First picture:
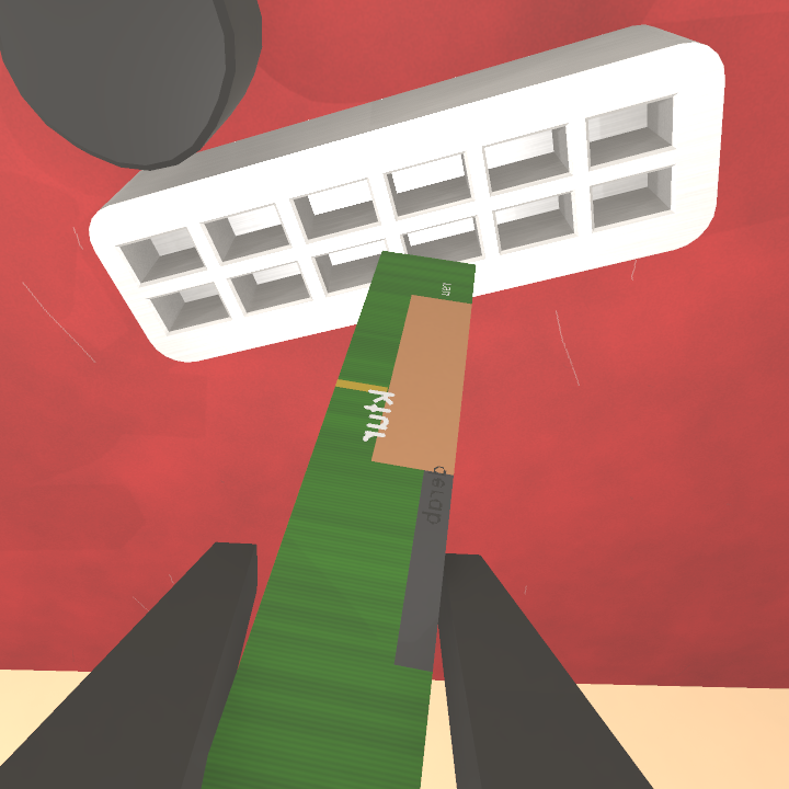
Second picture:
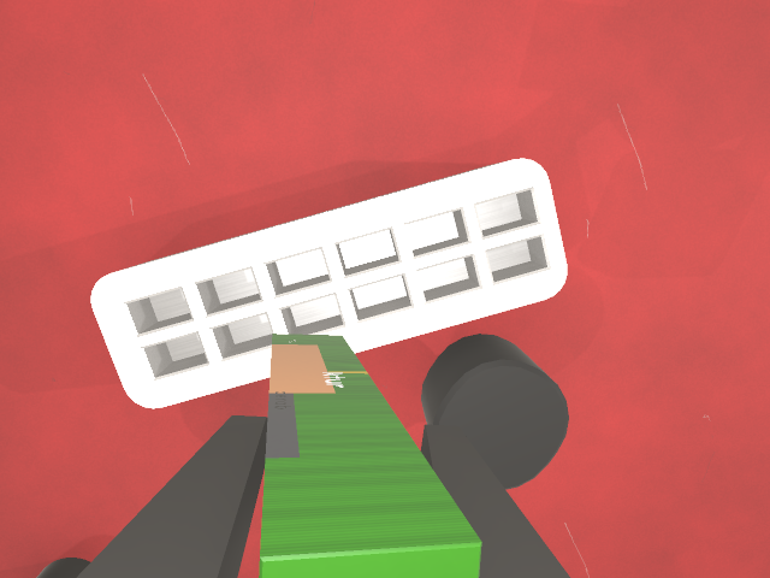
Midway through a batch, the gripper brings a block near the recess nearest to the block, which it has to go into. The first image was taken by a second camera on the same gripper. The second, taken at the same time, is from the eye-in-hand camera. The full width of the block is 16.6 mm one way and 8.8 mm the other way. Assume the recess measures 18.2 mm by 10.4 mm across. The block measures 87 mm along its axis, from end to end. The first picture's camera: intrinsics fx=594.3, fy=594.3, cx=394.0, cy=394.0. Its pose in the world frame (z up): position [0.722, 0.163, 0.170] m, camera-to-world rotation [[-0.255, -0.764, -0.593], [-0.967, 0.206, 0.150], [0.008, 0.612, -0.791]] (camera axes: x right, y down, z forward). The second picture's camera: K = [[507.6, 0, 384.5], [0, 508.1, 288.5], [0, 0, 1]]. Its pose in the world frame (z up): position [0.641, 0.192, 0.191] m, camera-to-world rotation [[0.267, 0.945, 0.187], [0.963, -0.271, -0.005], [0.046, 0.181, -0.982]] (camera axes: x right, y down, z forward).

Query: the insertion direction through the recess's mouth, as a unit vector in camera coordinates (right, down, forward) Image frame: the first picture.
[-0.01, -0.61, 0.79]

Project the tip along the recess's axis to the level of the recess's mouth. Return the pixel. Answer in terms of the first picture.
(417, 195)

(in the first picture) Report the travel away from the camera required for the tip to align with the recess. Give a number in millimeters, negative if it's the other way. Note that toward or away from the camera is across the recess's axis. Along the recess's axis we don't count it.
-1.4

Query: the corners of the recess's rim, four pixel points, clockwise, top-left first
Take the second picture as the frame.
(280, 310), (334, 295), (343, 325), (289, 340)

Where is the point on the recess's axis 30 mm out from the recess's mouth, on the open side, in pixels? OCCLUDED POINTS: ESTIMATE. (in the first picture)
(438, 239)

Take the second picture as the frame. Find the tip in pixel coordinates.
(306, 352)

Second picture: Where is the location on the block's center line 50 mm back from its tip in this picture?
(326, 427)

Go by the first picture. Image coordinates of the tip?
(426, 278)

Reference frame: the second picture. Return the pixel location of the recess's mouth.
(311, 317)

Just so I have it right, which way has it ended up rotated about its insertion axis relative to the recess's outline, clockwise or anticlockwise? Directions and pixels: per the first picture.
Clockwise

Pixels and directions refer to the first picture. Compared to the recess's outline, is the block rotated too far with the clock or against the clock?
with

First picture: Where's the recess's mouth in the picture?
(429, 187)

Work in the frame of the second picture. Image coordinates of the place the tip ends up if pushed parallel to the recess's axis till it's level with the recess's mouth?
(320, 312)

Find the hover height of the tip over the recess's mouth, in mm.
43.1 mm

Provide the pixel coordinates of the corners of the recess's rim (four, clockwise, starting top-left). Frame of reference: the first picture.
(386, 175), (463, 154), (471, 198), (397, 217)

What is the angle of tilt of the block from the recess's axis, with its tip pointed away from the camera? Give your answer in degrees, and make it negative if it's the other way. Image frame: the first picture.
-3

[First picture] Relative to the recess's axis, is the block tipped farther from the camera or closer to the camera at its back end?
farther

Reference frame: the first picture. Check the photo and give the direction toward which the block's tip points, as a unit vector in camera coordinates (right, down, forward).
[0.15, -0.67, 0.73]

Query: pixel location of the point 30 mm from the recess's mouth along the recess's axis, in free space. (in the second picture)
(301, 344)

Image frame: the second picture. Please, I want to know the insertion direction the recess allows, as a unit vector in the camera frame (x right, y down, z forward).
[-0.05, -0.18, 0.98]
